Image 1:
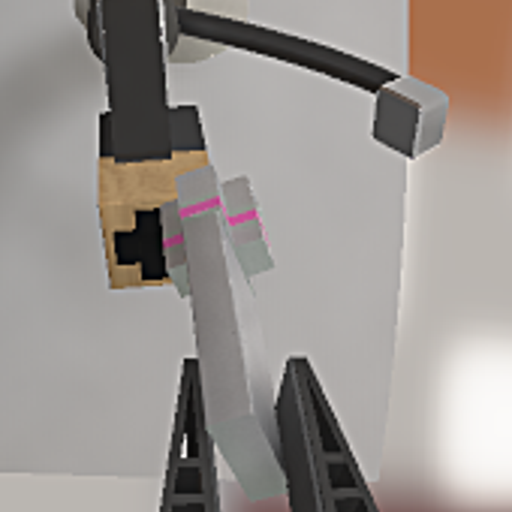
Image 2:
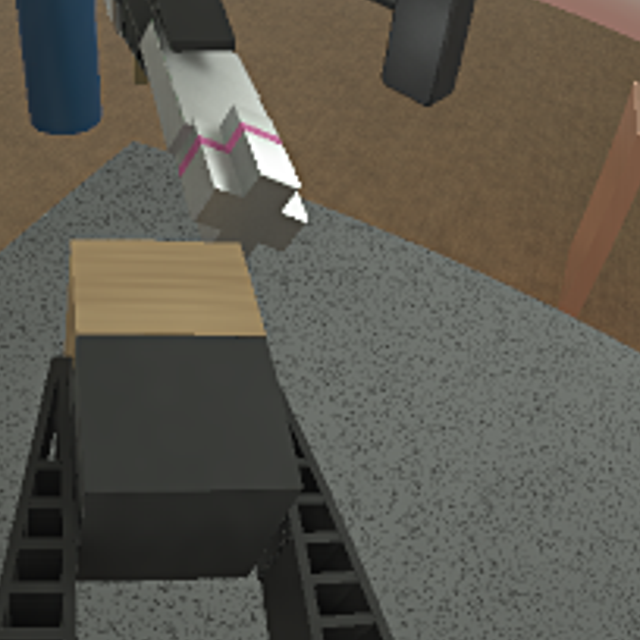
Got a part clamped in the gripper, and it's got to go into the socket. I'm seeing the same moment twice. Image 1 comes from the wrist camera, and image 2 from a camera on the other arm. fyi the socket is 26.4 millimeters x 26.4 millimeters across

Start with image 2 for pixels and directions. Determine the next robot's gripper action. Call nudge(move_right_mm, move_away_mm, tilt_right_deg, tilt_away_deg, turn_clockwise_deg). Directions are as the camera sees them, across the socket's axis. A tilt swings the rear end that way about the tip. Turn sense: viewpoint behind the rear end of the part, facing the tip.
nudge(-24.5, 5.2, 0, 0, 19)
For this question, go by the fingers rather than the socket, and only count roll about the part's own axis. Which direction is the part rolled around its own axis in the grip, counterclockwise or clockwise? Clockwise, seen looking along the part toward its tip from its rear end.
counterclockwise
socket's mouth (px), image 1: (160, 245)
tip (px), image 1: (209, 202)
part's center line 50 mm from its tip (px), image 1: (234, 346)
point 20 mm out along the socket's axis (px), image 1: (164, 292)
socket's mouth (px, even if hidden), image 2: (146, 299)
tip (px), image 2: (251, 221)
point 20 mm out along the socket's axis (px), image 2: (136, 235)
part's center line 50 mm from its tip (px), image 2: (208, 98)
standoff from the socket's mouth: 10.4 mm
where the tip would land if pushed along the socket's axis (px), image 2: (262, 255)
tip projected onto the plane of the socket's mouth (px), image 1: (204, 180)
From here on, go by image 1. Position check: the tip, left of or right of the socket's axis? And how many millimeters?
right, 14.4 mm
